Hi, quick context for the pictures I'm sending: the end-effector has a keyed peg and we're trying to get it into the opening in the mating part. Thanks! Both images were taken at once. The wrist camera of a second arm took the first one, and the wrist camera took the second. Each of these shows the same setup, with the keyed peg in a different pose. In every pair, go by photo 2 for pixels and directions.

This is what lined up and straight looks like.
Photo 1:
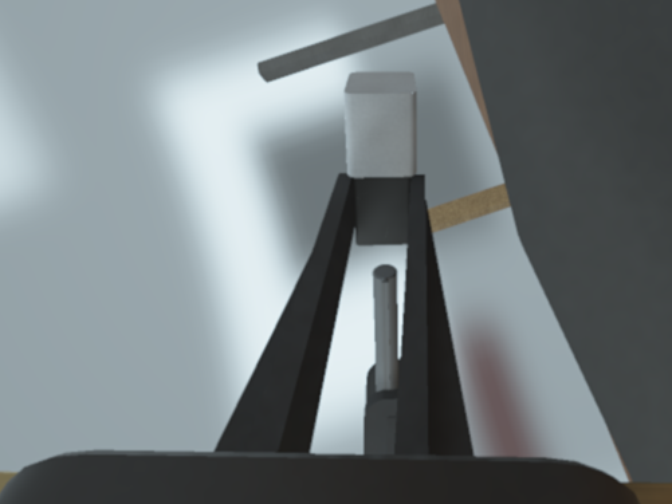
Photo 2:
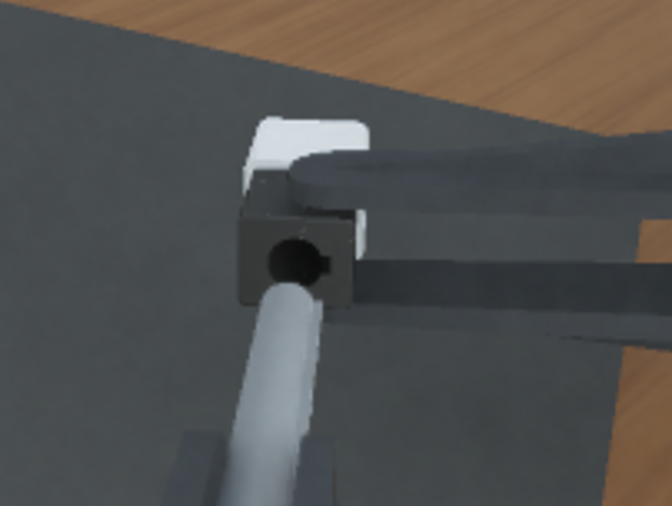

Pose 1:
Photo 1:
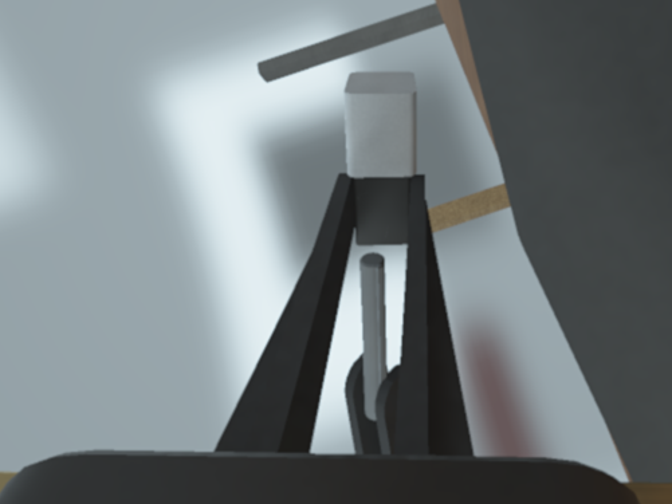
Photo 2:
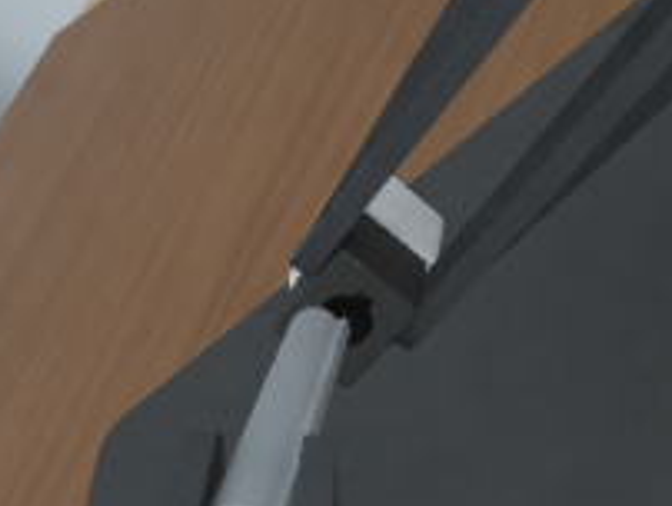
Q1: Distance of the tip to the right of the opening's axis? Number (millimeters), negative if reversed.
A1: -4
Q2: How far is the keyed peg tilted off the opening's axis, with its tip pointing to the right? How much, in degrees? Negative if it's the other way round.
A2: -1
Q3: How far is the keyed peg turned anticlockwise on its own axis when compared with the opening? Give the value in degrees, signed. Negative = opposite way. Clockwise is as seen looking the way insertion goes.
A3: -33
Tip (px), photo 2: [315, 331]
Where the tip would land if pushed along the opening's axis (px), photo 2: [325, 305]
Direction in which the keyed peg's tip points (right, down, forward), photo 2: [0.08, -0.31, 0.95]

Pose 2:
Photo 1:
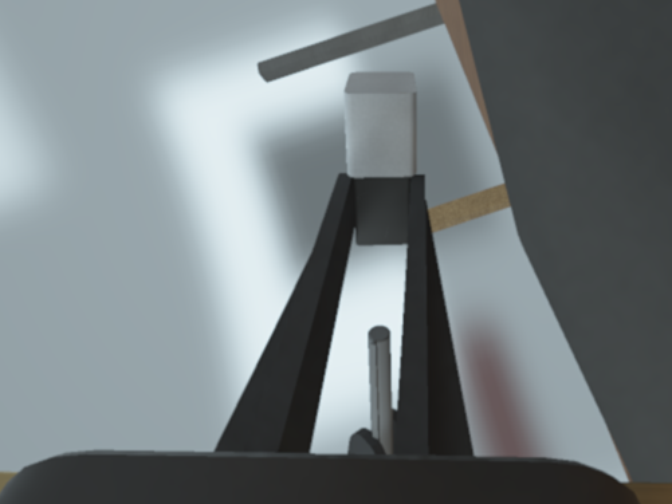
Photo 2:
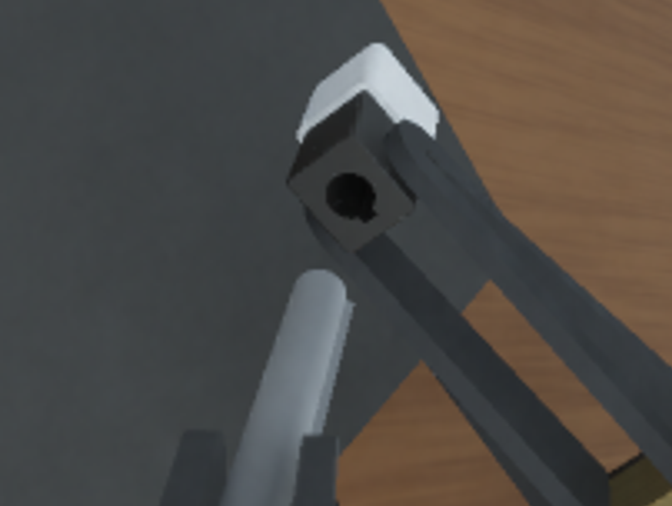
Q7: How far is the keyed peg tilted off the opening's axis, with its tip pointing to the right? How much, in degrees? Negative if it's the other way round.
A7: 1
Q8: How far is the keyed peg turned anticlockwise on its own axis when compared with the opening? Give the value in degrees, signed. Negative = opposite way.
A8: 23
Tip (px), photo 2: [320, 291]
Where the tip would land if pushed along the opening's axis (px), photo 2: [352, 178]
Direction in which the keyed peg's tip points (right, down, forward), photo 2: [0.10, -0.45, 0.89]

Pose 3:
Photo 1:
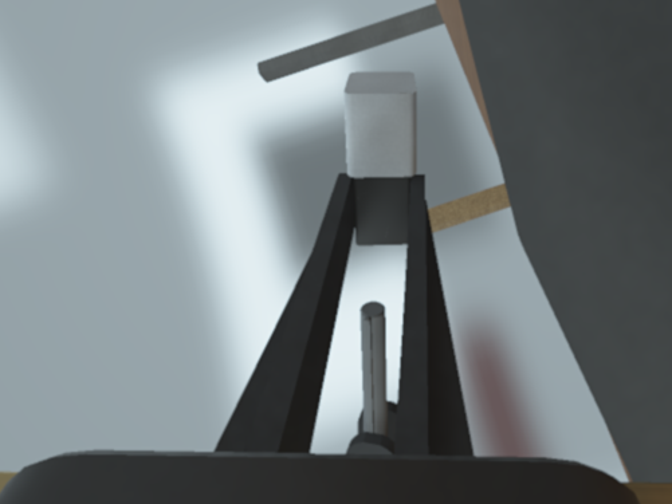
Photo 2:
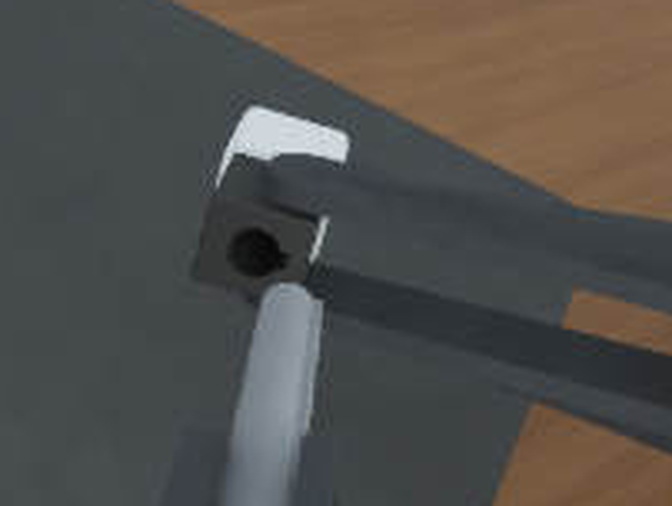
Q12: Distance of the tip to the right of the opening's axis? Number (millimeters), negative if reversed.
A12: 8
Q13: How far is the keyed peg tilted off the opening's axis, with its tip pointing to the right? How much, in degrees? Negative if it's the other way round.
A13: -2
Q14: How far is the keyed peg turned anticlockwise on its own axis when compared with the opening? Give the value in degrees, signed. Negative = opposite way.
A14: 19
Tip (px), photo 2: [287, 305]
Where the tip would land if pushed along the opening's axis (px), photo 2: [304, 246]
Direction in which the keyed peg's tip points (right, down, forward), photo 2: [0.01, -0.40, 0.92]

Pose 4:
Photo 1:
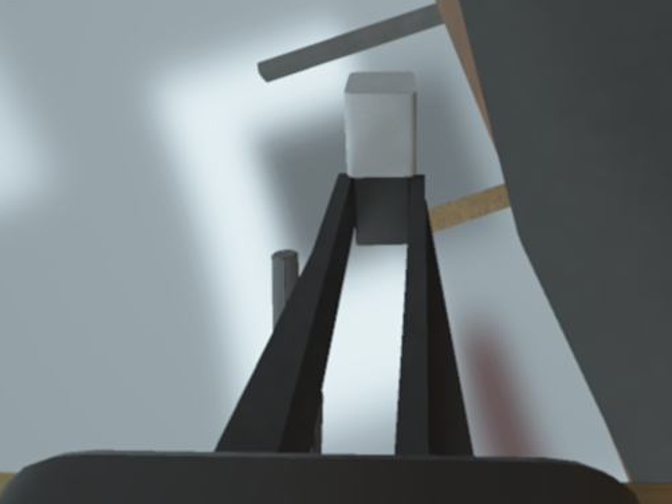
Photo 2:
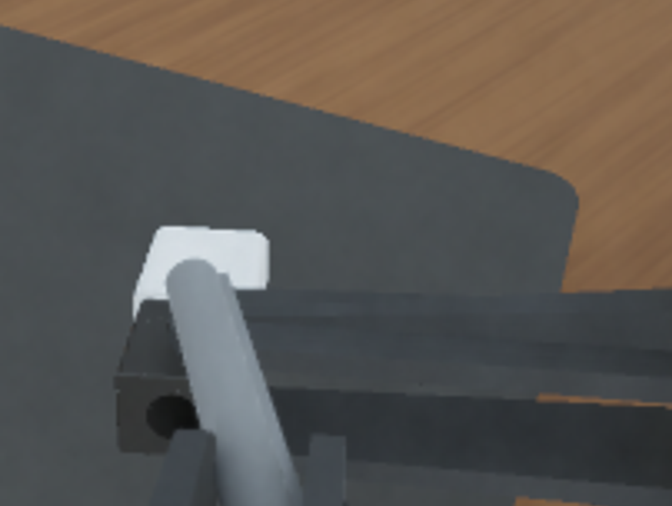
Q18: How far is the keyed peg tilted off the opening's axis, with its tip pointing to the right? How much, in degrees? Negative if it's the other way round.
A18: -16
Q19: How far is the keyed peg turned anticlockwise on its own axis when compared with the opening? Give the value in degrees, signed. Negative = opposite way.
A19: 1
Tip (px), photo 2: [191, 279]
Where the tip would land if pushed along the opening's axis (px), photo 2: [196, 262]
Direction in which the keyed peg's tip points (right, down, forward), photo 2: [-0.27, -0.49, 0.83]
